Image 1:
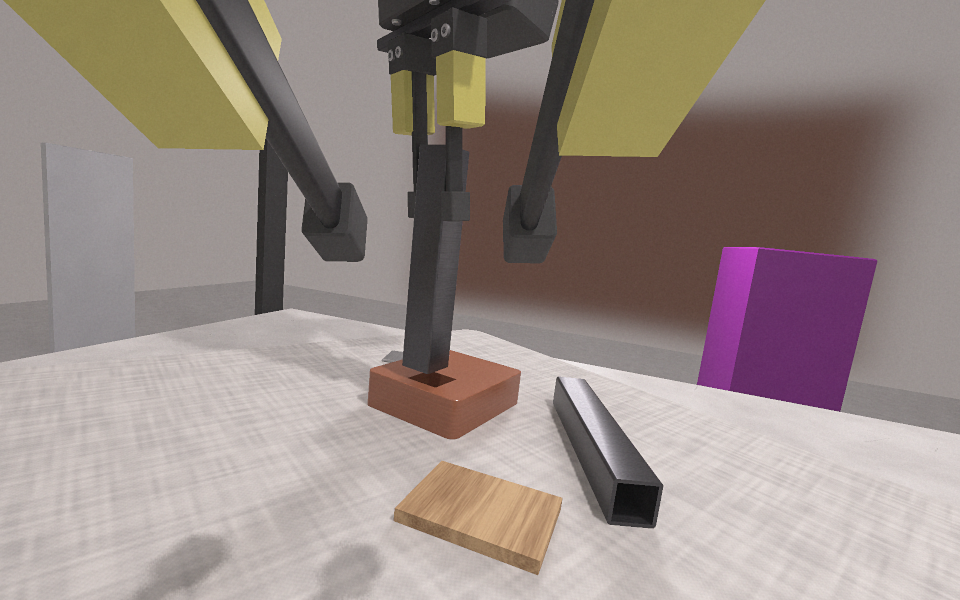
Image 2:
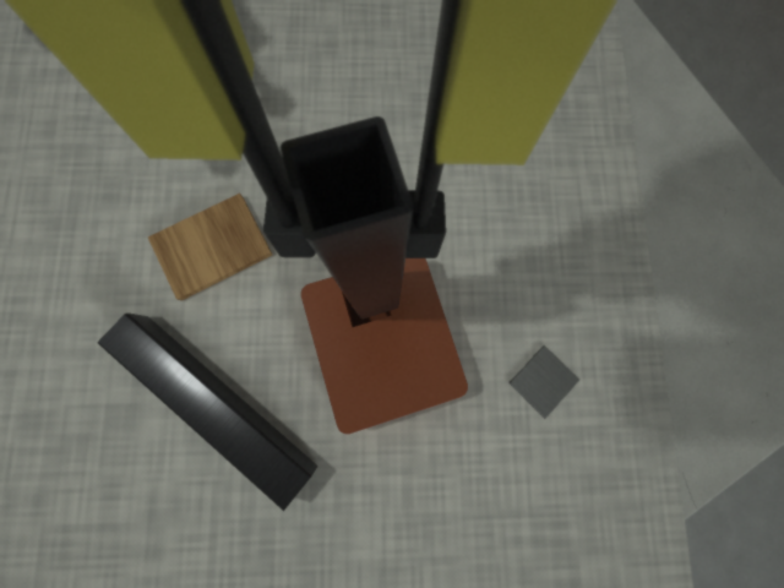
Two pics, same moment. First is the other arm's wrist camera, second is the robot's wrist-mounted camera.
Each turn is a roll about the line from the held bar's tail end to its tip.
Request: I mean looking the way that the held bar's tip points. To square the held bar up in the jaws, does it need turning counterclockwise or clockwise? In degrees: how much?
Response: clockwise, 17.2 deg
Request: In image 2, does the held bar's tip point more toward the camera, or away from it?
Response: away
